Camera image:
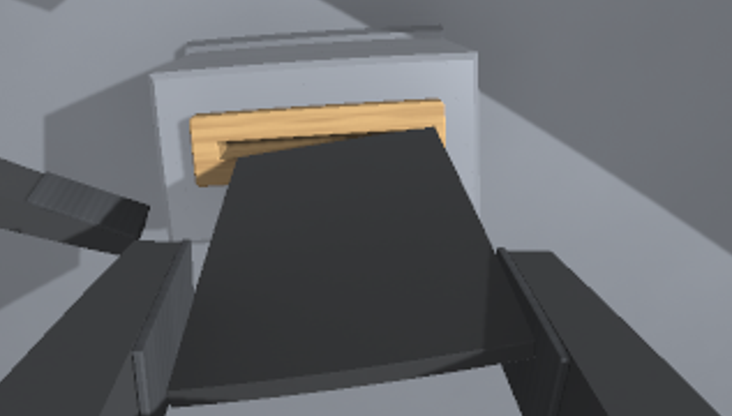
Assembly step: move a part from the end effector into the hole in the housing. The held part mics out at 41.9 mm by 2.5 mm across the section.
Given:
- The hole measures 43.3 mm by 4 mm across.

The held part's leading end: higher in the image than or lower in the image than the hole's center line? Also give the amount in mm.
Higher, 0.1 mm

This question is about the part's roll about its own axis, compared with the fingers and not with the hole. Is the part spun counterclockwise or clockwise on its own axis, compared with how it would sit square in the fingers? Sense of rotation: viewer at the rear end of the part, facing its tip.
Counterclockwise

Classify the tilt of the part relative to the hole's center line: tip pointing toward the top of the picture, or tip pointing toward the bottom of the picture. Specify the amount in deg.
Up, 7°

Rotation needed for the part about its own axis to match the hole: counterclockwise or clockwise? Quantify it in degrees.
Clockwise, 6°

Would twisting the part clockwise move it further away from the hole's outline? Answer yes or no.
No

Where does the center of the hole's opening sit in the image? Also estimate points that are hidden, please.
[318, 144]

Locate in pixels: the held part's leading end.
[336, 146]

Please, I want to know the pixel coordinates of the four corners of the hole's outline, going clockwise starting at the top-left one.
[217, 142], [418, 129], [419, 147], [218, 160]

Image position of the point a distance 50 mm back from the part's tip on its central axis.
[342, 263]

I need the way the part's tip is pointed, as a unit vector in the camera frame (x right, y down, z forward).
[-0.01, -0.38, 0.92]

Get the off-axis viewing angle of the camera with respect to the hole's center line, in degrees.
12°

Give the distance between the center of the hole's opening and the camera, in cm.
14.8 cm

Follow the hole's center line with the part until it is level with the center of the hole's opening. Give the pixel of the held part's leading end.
[336, 144]
